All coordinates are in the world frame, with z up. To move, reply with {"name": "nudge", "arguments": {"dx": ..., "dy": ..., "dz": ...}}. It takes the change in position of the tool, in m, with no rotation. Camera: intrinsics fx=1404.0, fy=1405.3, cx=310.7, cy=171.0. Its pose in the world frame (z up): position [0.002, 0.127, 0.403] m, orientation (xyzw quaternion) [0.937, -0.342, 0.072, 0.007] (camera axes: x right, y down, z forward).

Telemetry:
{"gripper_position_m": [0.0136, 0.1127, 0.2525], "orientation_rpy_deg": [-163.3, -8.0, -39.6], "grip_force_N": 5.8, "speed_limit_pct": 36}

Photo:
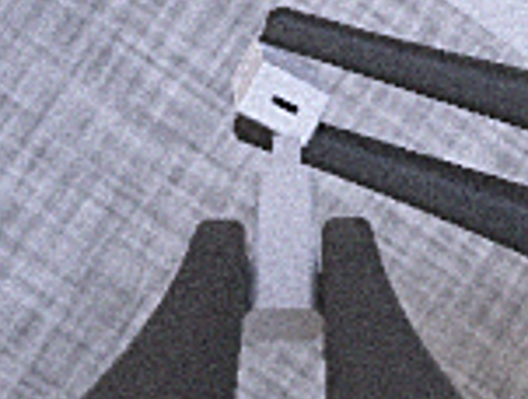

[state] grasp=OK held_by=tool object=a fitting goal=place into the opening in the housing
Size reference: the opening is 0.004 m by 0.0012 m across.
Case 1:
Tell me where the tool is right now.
[0.0136, 0.1127, 0.2525]
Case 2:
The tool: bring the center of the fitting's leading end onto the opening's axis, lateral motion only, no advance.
{"name": "nudge", "arguments": {"dx": 0.0014, "dy": 0.0010, "dz": 0.0005}}
